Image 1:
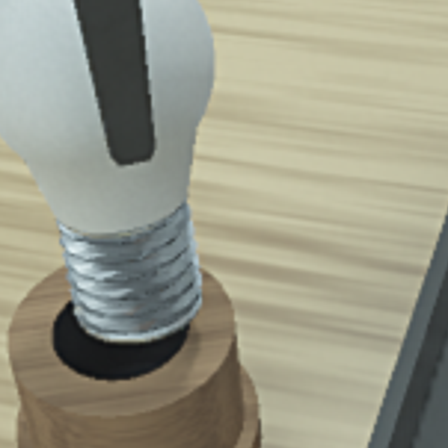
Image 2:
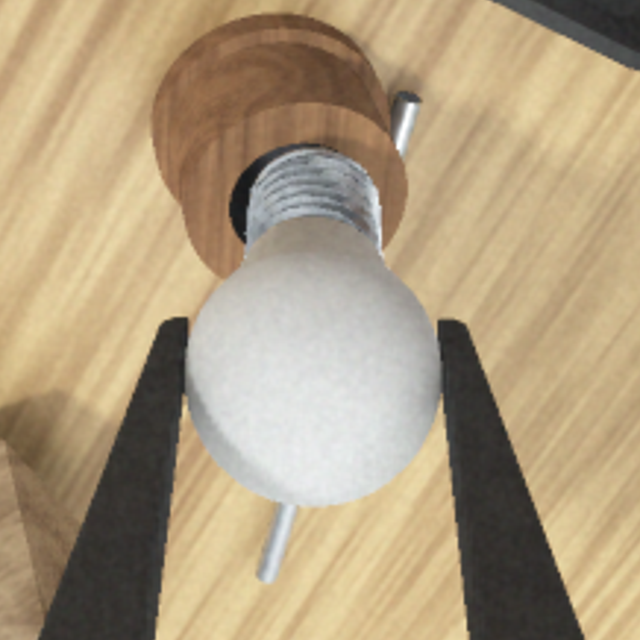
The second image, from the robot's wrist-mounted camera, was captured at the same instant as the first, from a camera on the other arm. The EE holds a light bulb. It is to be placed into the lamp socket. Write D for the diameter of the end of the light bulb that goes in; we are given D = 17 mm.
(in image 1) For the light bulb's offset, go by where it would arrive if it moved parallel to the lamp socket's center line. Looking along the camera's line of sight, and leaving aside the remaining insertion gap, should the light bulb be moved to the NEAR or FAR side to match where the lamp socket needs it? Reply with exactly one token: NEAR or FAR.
FAR
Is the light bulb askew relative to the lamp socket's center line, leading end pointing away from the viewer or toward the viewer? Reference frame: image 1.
Toward
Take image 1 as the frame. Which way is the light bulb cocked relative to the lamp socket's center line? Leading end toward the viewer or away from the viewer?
Toward
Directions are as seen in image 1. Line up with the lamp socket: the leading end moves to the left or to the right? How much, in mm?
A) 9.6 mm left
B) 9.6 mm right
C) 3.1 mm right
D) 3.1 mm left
D
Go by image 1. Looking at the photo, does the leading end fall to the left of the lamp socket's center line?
No
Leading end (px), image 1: (140, 307)
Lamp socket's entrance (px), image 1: (120, 328)
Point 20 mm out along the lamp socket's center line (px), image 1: (99, 218)
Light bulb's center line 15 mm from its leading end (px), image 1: (122, 209)
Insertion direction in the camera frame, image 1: [0.13, 0.69, 0.71]
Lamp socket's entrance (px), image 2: (297, 203)
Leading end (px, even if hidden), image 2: (314, 200)
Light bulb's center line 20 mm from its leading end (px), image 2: (313, 291)
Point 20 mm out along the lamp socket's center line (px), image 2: (328, 290)
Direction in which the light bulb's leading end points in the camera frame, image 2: [0.00, -0.48, 0.88]
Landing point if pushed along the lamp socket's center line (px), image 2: (307, 182)
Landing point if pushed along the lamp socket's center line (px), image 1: (144, 331)
